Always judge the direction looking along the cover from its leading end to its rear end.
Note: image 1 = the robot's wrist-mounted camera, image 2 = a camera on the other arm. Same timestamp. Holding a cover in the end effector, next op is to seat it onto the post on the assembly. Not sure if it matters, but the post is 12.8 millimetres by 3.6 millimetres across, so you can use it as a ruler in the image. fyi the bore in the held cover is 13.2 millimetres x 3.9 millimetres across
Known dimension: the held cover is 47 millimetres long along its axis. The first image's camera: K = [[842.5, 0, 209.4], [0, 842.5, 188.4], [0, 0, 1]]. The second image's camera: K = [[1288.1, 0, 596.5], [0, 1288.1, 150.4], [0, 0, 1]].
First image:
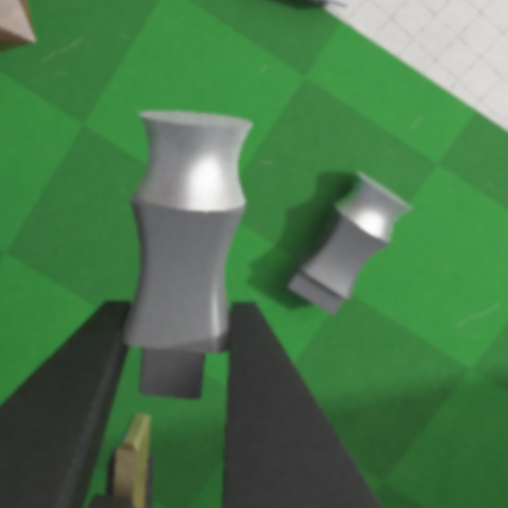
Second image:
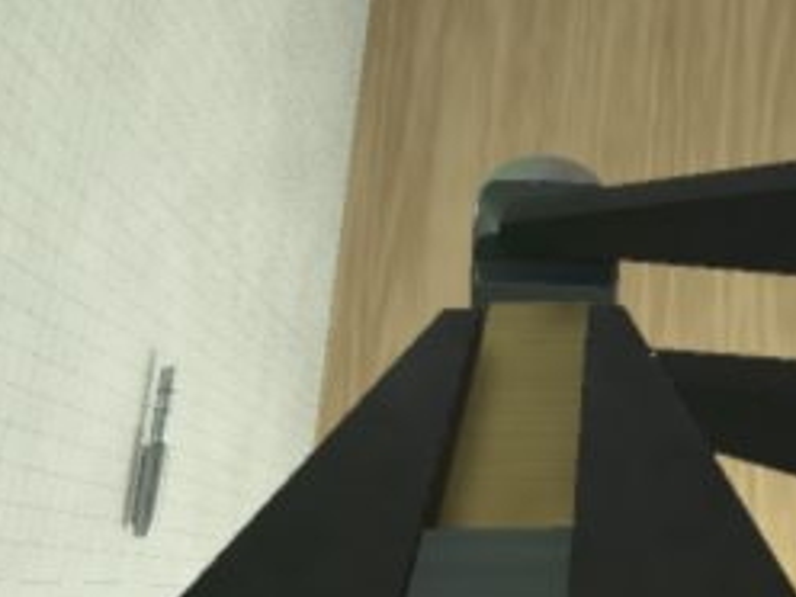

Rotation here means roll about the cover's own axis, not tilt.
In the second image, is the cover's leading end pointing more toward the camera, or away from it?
toward
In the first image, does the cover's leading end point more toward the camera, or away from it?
away
